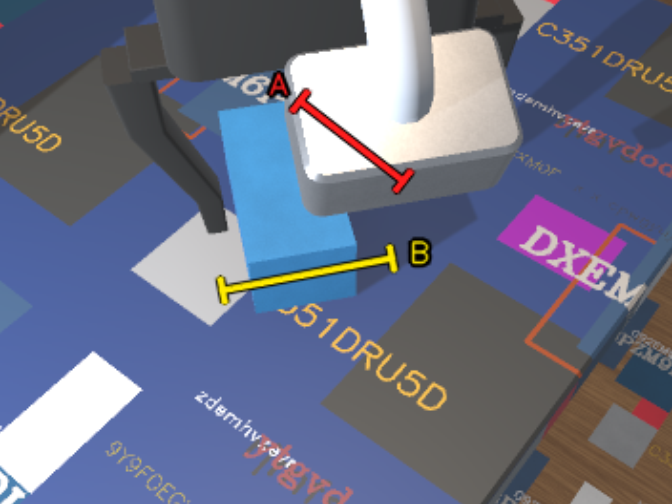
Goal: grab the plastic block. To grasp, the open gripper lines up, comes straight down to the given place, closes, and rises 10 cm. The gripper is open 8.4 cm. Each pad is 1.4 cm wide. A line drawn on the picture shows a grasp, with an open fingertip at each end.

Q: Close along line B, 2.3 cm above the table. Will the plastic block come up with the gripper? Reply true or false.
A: true
